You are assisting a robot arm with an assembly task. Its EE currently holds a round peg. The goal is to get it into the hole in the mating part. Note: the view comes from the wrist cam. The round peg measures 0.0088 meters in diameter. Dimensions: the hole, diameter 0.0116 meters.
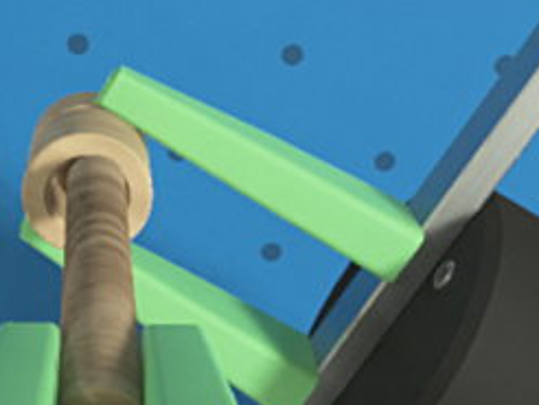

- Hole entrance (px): (87,196)
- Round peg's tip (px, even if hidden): (95,179)
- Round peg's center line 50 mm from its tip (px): (99,346)
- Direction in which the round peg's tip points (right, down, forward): [-0.02, -0.36, 0.93]
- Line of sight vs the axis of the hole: 20.6°
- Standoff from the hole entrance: 1.0 mm
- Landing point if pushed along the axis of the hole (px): (95,177)
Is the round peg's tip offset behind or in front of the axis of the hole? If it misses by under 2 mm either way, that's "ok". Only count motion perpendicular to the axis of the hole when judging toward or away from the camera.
In front
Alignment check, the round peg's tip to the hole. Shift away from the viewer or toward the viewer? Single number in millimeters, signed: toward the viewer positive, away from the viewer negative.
-3.2
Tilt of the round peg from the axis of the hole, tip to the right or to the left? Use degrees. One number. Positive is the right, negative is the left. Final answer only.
-1.1
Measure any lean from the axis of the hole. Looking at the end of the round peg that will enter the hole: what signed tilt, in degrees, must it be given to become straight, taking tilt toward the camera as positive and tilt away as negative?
-1.7°
